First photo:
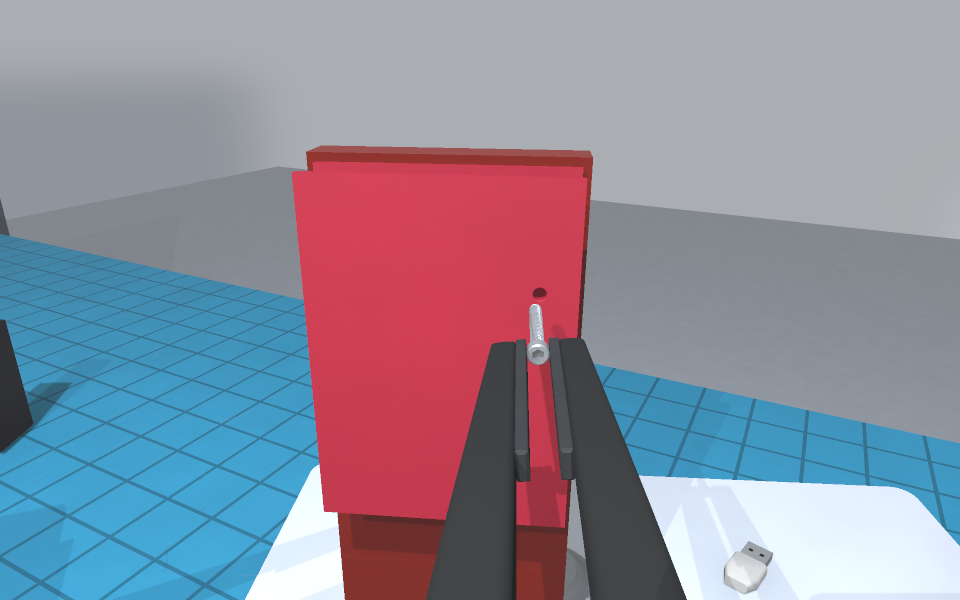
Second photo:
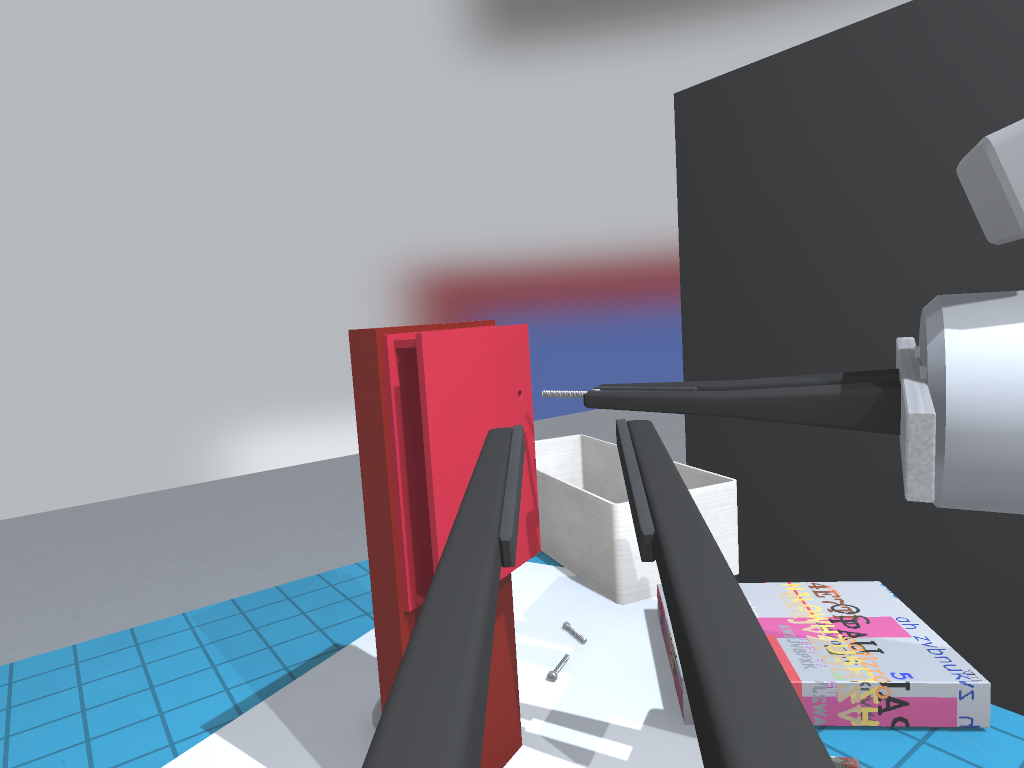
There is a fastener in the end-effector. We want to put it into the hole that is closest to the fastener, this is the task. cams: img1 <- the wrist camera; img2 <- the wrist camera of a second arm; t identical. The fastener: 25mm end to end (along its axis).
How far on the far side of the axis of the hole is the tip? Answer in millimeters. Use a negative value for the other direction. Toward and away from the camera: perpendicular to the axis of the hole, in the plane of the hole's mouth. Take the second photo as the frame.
-1.1

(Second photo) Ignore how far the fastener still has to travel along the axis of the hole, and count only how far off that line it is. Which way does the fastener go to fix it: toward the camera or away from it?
Away from the camera, 1.1 mm.

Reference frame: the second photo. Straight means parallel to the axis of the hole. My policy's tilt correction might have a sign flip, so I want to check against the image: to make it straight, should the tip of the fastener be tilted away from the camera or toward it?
The tip should be tilted away from the camera.

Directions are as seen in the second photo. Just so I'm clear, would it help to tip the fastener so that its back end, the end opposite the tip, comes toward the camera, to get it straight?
Yes

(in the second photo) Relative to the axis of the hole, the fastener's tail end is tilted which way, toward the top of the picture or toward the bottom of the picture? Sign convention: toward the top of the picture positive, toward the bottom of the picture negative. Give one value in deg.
0
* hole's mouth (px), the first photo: (539, 294)
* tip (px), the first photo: (535, 309)
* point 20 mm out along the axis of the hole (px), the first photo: (539, 325)
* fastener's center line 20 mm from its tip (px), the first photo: (537, 345)
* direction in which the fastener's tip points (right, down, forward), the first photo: [0.06, -0.36, 0.93]
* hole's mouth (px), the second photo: (520, 394)
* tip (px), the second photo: (543, 393)
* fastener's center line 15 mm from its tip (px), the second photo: (576, 394)
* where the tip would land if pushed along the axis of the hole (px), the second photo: (518, 393)
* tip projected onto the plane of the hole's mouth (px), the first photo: (535, 292)
